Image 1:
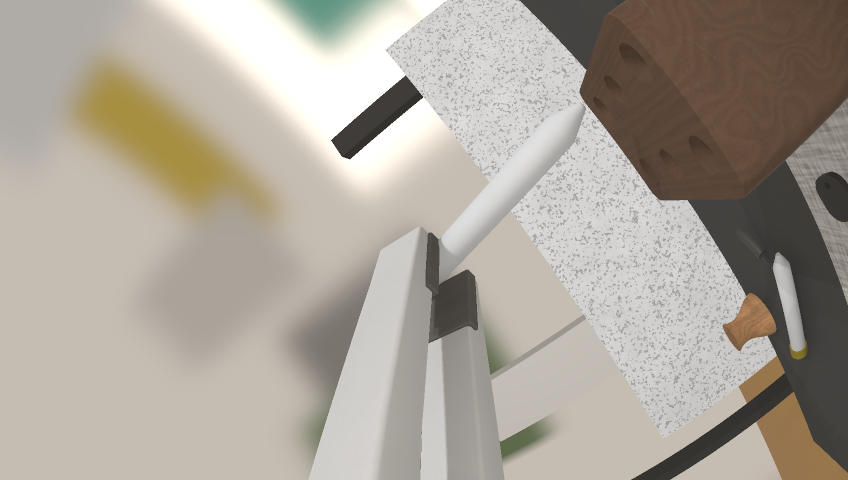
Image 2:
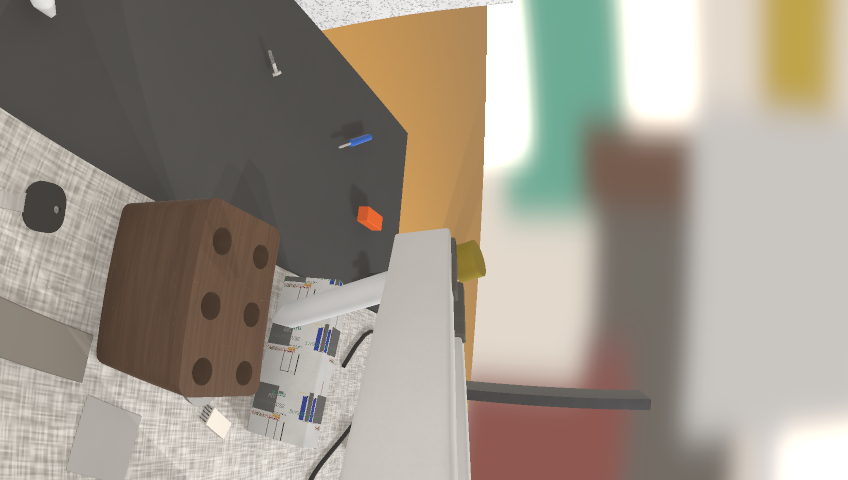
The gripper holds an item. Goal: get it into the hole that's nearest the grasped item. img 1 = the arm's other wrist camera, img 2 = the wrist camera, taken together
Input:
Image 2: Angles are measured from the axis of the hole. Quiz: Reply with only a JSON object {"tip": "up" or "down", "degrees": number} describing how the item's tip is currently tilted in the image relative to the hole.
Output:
{"tip": "down", "degrees": 17.3}

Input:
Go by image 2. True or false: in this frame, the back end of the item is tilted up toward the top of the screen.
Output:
True

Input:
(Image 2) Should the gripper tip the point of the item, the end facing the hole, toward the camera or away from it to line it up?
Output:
Toward the camera

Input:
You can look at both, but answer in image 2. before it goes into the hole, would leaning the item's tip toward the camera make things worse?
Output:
no

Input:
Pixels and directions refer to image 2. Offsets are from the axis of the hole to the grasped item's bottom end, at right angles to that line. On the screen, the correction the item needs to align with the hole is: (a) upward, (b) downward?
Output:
(a) upward

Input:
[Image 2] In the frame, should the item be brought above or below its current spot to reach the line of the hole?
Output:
Above

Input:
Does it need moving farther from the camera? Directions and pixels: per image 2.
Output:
No.

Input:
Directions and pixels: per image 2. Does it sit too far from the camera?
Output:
Yes.
